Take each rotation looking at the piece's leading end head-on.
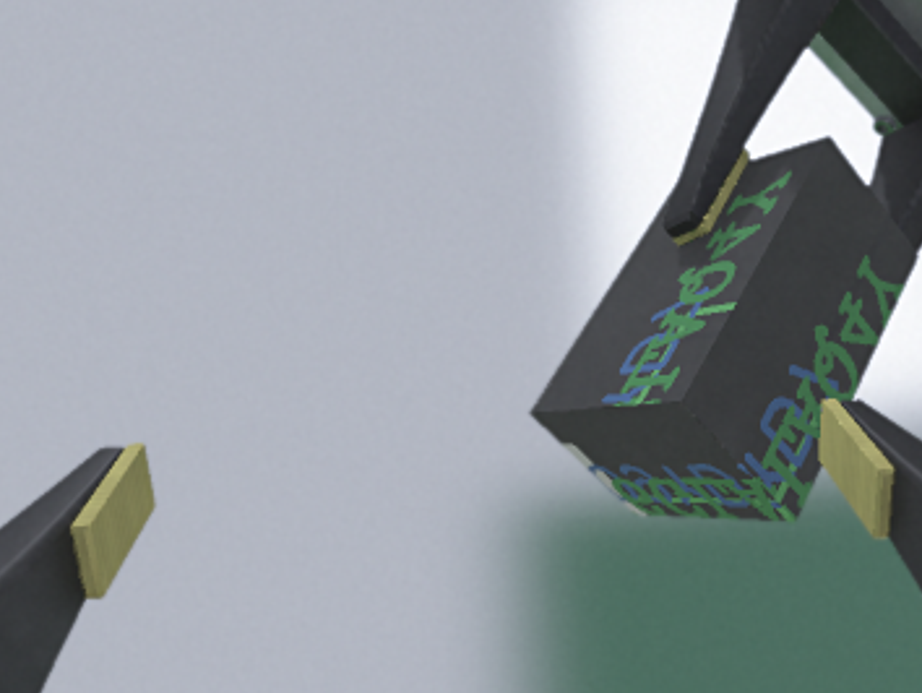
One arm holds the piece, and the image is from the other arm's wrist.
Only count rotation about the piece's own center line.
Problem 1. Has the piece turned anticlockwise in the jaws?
No

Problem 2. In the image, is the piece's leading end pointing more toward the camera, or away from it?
Toward
